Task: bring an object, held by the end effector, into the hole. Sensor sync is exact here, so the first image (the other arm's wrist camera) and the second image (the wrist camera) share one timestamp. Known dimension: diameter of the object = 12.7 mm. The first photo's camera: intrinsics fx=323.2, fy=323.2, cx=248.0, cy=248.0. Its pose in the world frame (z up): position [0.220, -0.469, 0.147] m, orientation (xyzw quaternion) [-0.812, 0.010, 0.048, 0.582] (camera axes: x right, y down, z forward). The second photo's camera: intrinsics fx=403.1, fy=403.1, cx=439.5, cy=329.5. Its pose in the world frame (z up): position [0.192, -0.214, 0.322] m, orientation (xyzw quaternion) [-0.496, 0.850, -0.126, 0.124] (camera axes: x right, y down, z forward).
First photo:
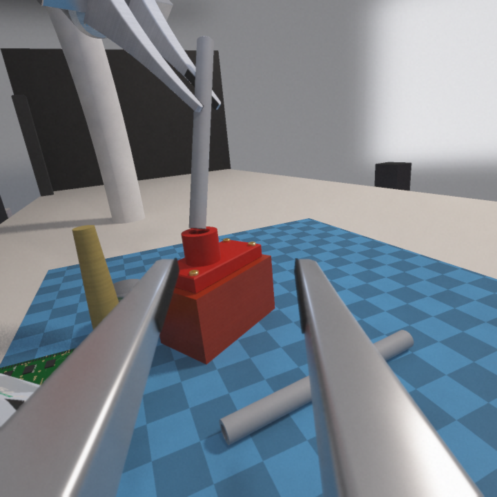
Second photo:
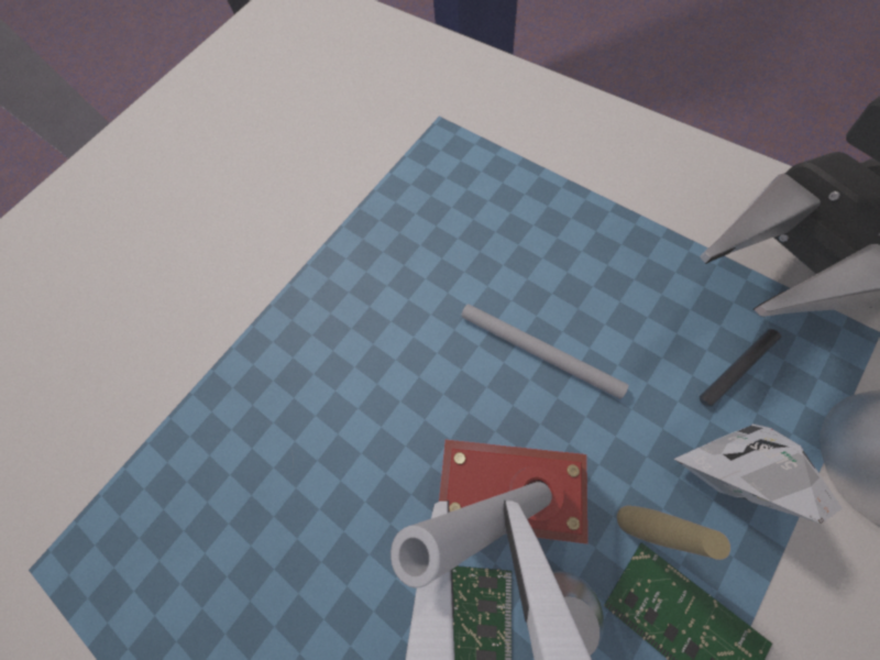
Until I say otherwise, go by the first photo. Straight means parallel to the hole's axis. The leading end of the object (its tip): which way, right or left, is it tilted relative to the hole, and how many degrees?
Left, 11°

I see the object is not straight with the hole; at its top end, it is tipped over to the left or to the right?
It is tipped to the right.

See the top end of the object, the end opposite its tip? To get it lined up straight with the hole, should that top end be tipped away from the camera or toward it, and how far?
Toward the camera, 17 degrees.
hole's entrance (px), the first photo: (199, 231)
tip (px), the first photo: (197, 228)
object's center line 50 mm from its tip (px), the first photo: (200, 161)
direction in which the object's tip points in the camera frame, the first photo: [-0.04, 1.00, 0.00]
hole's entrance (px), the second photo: (537, 492)
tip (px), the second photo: (539, 495)
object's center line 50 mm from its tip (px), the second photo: (515, 507)
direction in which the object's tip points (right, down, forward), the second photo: [0.42, 0.26, 0.87]
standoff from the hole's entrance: 2 mm
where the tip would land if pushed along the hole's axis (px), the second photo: (538, 494)
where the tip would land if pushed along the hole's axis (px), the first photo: (197, 231)
